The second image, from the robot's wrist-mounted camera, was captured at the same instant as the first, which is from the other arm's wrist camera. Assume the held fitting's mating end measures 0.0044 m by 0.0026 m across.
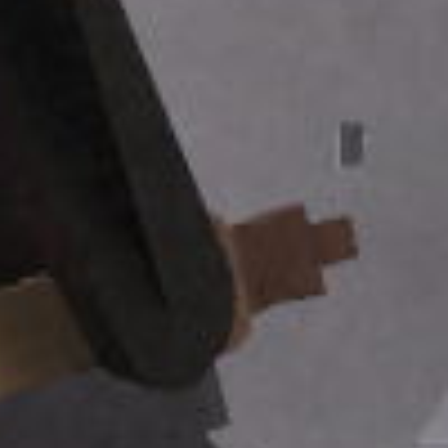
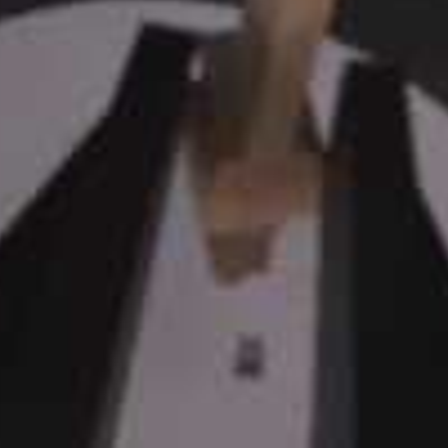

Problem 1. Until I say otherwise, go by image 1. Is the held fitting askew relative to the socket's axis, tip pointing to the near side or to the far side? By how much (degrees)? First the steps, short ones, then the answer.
Tip at (345, 237)
30 mm back along its center line: (139, 299)
If it were straight, that would be at (138, 300)
The difference has a component of 0.4 px to the near side
At about 7.48 px/mm, that's 0.4 / 7.48 = 0.1 mm
Its back end leans asin(0.1 / 30) = 0° that way
=> 0 degrees
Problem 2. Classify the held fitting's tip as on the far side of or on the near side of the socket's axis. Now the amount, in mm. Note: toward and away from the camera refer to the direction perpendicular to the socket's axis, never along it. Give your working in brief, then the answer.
Image 1: tip at (345, 237), socket at (351, 146)
Image 2: tip at (227, 268), socket at (249, 356)
Let g be the gap along the axis, d the offset away from image 1's camera, and s the offset downward in image 1
s ≈ 8.7 mm
In image 1 it looks 2.9 mm out along the axis: 0.65 g + 0.76 d - 0.02 s = 2.9
In image 2 it looks -5.1 mm across the axis (right is positive): 0.87 d - 0.49 s = -5.1
Solving: g = 5.9 mm, d = -1.0 mm
=> Near side, 1.0 mm
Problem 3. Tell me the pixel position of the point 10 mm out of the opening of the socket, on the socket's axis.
(289, 162)
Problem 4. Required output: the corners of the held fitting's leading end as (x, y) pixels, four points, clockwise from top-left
(330, 218), (349, 213), (360, 256), (341, 259)
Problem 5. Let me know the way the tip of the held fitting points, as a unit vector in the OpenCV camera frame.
[0.55, -0.12, 0.83]
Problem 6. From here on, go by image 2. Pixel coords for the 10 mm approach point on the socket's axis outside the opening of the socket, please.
(258, 325)
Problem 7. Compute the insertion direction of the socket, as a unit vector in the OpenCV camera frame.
[-0.16, 0.56, 0.81]
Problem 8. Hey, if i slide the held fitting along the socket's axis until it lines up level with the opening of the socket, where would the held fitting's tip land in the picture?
(223, 289)
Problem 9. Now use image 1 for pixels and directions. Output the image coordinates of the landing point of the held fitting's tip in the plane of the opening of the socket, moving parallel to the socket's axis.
(381, 225)
